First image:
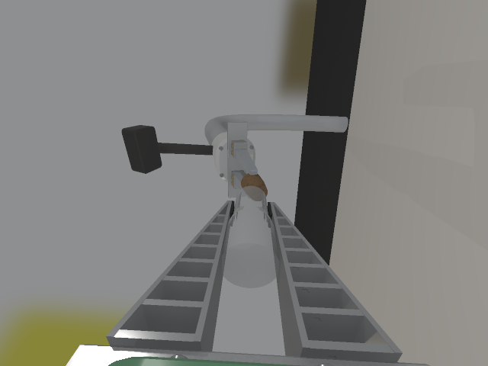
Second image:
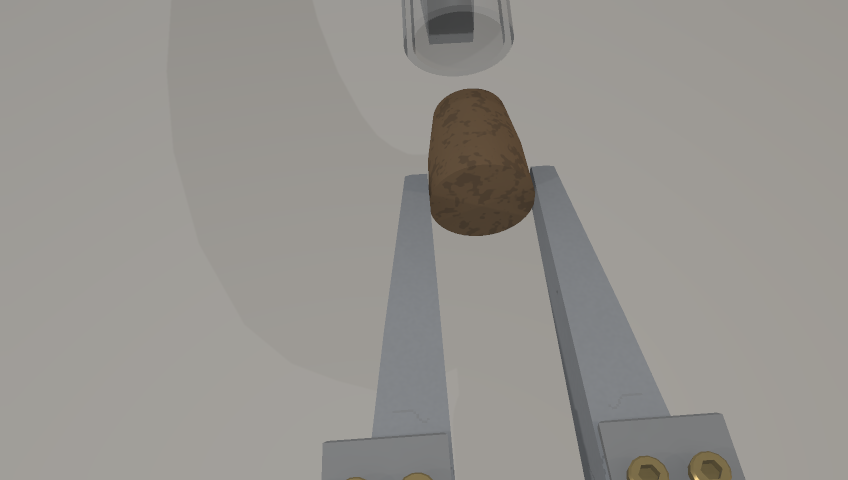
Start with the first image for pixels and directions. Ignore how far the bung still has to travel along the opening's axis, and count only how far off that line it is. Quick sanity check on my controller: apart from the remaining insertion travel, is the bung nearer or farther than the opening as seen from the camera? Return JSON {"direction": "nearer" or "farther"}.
{"direction": "farther"}
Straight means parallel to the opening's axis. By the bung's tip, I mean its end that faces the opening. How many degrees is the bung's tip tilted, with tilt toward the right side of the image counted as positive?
16°
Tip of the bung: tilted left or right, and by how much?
Right by 16°
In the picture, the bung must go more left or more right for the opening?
More left
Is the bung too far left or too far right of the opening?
right
